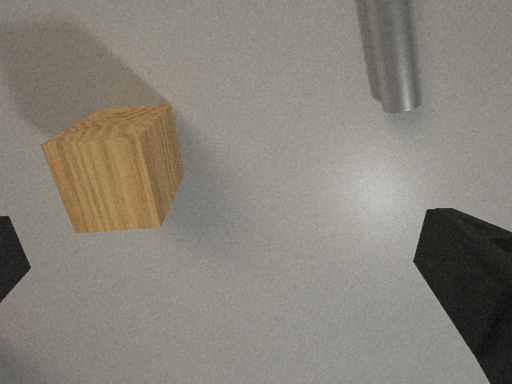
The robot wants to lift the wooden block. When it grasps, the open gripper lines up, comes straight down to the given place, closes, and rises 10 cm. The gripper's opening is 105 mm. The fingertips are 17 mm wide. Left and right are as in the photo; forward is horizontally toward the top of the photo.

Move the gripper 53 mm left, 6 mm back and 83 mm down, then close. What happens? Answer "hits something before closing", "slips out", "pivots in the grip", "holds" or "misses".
holds

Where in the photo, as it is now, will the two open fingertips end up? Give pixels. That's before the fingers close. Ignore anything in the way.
[20, 151] and [233, 147]

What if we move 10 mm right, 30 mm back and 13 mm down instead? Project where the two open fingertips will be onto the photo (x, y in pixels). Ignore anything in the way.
[104, 289] and [411, 284]

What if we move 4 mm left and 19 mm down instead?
[44, 206] and [378, 201]

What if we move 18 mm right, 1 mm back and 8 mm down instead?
[104, 229] and [468, 223]

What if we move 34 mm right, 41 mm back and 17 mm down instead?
[179, 304] and [463, 299]

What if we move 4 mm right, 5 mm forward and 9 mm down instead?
[51, 207] and [424, 201]
